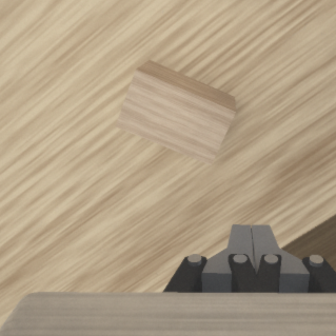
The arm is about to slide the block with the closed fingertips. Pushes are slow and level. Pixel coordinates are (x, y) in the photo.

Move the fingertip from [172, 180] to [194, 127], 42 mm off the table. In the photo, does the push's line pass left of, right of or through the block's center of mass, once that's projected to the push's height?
Right of it

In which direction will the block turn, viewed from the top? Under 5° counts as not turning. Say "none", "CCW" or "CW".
CCW
